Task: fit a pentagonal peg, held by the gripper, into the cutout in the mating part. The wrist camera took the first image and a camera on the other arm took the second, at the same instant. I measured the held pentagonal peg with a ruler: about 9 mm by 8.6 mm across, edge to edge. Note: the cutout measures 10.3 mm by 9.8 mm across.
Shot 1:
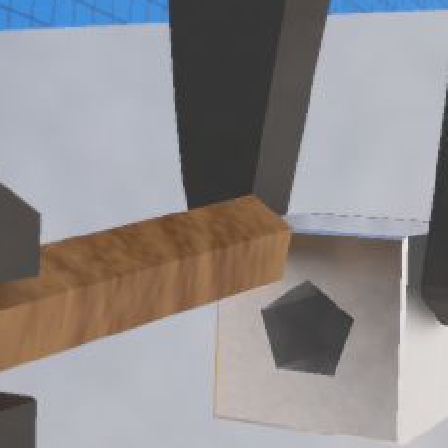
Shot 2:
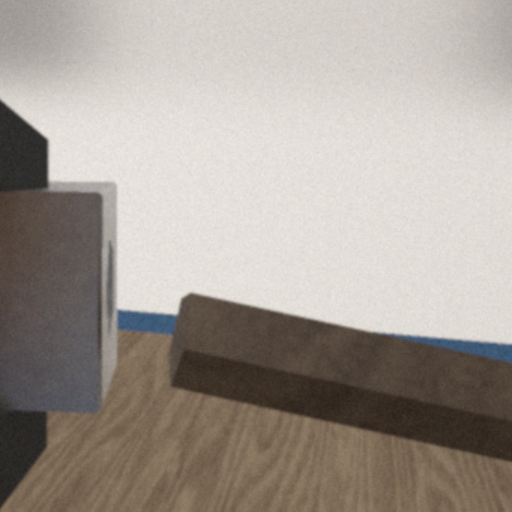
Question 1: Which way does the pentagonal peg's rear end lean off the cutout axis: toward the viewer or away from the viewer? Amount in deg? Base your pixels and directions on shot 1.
Away, 13°
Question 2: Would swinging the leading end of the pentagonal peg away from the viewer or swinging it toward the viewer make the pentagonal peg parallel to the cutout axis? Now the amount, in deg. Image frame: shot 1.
Away, 13°
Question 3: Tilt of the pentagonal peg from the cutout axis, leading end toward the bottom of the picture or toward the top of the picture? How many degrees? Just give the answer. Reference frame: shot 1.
Up, 3°
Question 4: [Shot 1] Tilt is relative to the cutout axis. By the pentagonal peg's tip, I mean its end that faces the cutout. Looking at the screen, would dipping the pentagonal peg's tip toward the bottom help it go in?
Yes
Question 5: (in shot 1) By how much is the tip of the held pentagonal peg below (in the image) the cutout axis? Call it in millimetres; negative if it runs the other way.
-10.1
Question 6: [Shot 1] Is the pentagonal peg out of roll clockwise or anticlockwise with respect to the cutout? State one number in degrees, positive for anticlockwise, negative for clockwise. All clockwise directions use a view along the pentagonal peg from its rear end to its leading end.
+3
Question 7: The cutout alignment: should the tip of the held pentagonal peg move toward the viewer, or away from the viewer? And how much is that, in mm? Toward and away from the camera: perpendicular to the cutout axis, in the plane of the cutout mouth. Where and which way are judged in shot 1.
Toward, 0.1 mm
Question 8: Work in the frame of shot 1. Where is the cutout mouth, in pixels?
[306, 330]
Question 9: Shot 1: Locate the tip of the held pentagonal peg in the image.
[256, 240]
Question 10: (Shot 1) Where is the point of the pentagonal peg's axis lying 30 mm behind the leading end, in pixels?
[61, 295]
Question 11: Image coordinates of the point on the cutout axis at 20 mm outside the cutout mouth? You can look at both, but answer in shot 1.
[231, 354]
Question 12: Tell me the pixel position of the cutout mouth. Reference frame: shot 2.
[110, 286]
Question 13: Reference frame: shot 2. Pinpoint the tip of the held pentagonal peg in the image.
[178, 335]
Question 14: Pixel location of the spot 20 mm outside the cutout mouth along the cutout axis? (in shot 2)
[307, 291]
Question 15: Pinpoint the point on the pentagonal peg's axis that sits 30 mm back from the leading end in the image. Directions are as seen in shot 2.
[493, 404]
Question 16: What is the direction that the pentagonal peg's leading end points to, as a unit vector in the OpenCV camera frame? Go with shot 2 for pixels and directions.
[-0.98, -0.21, 0.03]
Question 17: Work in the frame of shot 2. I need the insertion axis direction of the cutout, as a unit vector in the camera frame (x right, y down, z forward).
[-0.99, 0.00, 0.14]
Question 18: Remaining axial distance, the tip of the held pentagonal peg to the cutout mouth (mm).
7.2 mm
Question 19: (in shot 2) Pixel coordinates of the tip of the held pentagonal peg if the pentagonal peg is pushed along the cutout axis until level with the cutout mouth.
[102, 333]
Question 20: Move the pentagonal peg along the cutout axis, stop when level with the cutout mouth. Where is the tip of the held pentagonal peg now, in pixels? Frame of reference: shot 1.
[281, 236]
